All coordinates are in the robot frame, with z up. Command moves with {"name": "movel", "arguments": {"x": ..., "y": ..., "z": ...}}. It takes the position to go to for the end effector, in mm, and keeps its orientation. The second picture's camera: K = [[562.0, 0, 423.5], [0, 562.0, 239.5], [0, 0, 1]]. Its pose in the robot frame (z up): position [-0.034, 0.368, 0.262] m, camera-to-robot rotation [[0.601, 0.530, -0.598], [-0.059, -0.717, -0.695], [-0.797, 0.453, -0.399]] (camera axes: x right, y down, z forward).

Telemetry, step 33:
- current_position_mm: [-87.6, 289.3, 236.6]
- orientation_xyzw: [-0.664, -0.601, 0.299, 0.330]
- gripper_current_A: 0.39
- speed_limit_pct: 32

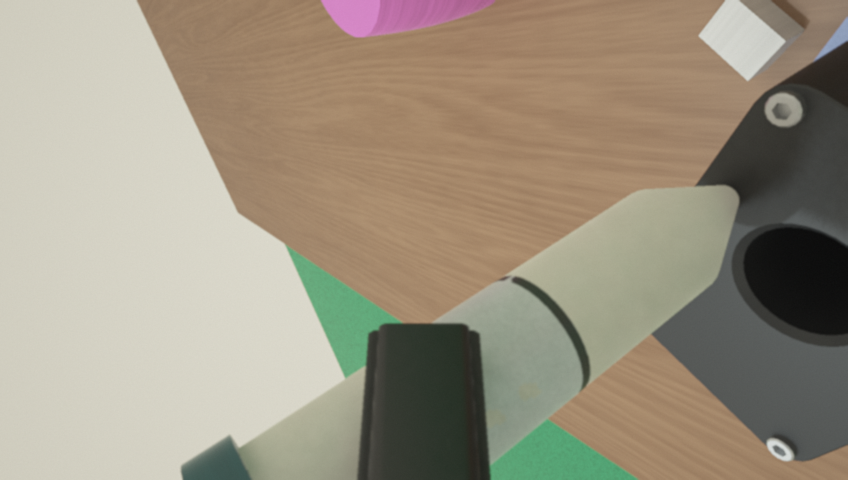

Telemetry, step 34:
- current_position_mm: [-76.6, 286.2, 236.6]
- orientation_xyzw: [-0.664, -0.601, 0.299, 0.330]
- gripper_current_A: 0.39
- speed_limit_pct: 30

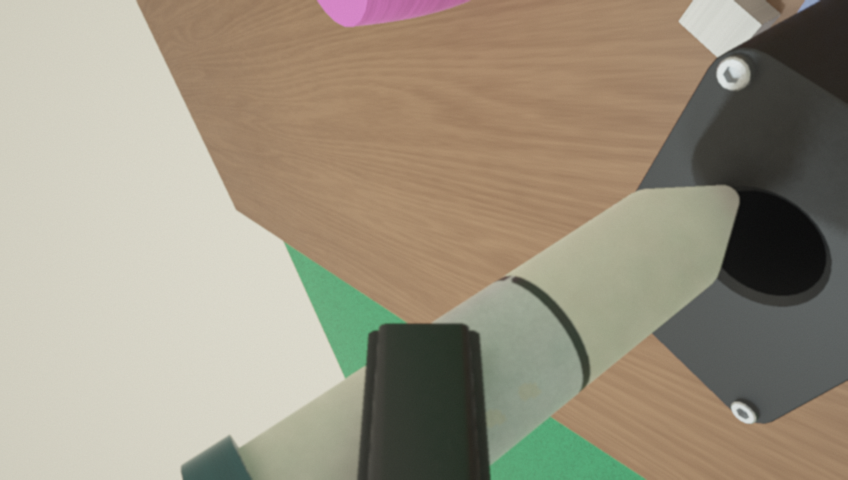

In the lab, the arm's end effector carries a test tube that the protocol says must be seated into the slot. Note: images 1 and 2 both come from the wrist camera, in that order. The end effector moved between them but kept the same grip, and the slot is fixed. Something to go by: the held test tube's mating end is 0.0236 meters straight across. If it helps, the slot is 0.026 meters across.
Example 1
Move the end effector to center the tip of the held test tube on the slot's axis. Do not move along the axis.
{"name": "movel", "arguments": {"x": -66.8, "y": 278.1, "z": 236.6}}
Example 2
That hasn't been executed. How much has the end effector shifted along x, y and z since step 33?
[11.0, -3.1, 0.0]
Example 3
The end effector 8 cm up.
{"name": "movel", "arguments": {"x": -76.6, "y": 286.2, "z": 316.6}}
